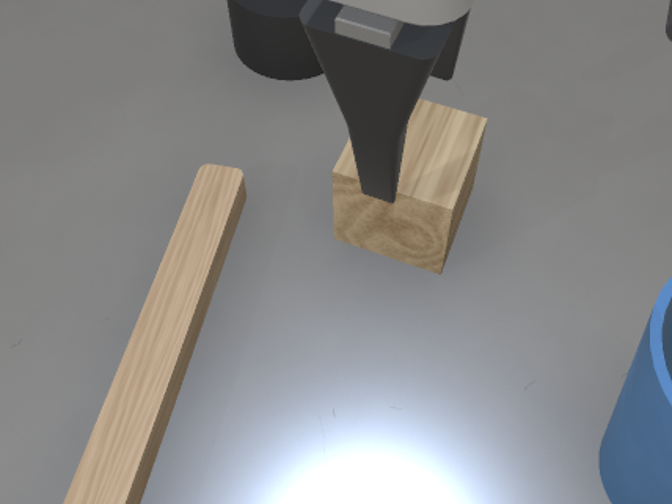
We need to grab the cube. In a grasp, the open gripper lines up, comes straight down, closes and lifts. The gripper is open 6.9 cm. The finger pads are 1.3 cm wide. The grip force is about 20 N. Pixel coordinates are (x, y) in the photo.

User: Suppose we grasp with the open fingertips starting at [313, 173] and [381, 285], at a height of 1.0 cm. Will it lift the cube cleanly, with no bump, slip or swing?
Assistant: No
